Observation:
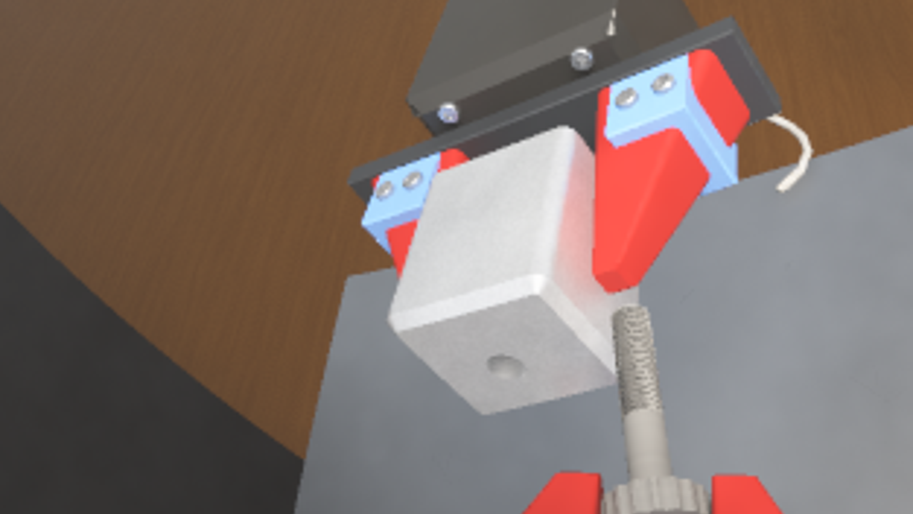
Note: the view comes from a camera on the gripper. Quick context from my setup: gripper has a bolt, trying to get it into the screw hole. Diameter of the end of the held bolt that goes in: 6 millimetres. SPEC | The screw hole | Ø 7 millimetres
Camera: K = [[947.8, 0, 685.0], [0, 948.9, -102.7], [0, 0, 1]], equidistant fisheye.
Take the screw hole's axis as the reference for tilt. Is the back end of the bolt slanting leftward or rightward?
It slants rightward.

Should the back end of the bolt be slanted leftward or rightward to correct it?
It should be slanted leftward.

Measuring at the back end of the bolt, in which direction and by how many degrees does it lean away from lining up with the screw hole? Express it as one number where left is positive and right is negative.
-8°

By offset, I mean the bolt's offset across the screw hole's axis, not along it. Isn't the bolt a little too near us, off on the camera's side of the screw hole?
Yes

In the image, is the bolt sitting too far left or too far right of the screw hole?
Right

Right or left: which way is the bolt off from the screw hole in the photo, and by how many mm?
Right, 18.7 mm
